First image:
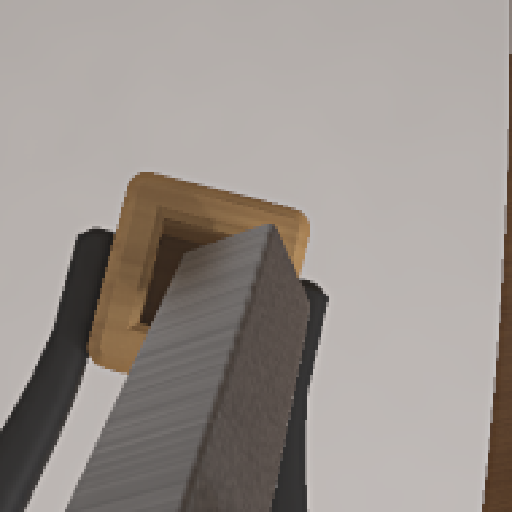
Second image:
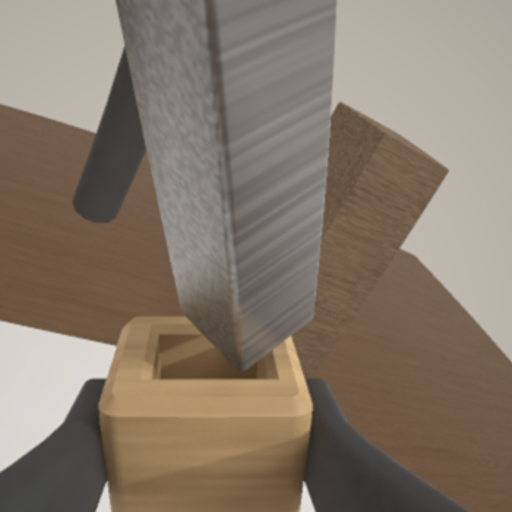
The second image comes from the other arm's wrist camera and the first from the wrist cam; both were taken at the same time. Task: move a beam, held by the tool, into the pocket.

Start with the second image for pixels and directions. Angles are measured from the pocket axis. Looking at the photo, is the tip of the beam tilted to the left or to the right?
To the right.

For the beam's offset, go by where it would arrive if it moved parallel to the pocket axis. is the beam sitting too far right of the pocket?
yes

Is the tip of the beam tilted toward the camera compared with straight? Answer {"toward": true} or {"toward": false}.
{"toward": false}

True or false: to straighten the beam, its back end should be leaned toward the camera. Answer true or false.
false

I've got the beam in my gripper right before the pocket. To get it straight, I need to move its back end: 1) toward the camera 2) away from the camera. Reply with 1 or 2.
2

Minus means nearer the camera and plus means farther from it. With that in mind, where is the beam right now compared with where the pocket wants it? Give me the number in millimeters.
+1 mm
